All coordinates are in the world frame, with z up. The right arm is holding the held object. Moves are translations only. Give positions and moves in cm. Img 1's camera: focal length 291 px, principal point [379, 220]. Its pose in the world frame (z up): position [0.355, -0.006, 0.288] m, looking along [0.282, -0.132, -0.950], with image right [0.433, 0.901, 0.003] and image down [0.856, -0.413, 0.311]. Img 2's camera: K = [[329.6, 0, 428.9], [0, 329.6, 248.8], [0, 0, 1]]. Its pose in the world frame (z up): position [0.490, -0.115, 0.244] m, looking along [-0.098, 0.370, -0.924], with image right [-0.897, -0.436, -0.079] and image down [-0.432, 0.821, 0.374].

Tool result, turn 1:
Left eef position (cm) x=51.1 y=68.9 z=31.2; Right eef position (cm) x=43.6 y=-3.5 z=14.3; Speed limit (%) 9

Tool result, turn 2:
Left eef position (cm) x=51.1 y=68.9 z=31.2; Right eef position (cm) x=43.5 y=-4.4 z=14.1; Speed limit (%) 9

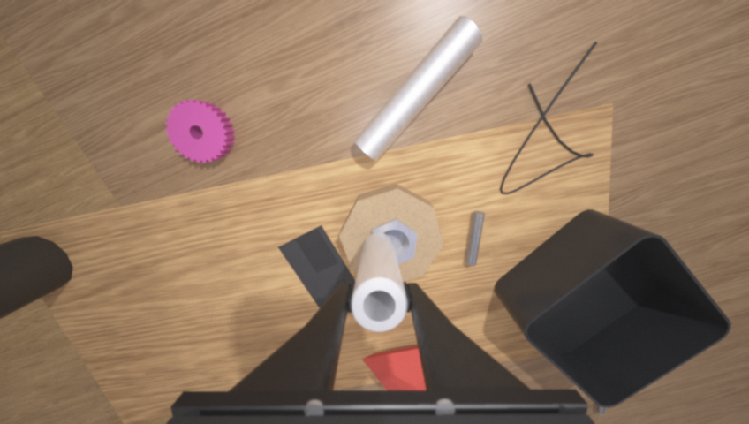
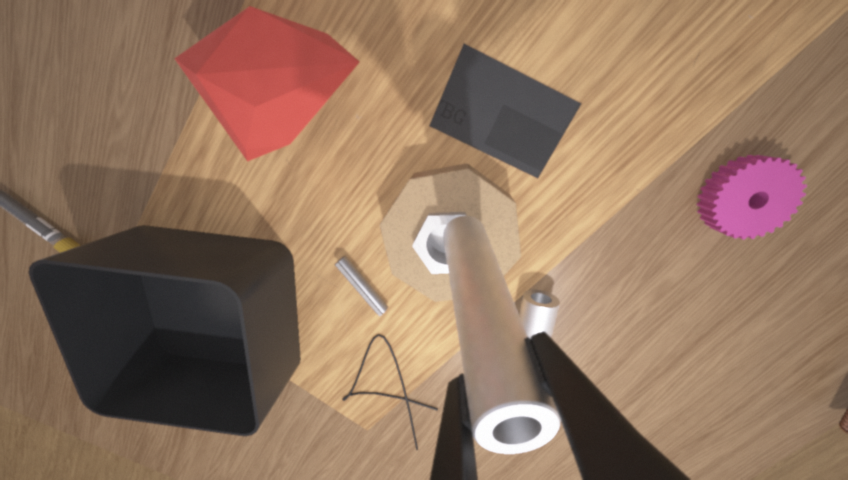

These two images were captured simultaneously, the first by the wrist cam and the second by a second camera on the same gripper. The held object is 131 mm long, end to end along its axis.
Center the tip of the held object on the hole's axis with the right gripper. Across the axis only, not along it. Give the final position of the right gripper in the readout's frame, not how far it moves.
x=44.0 y=-3.1 z=14.1

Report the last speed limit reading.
9%
